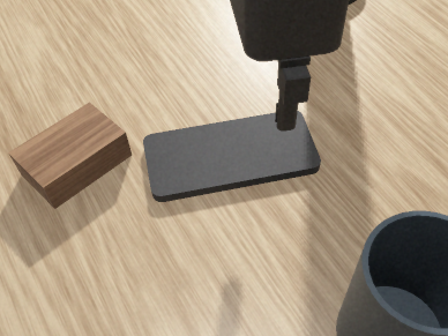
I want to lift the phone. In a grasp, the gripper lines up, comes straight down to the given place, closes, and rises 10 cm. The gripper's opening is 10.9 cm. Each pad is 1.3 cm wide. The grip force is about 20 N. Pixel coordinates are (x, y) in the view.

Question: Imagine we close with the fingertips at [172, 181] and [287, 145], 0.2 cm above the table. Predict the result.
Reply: A finger hits the phone on the way in.
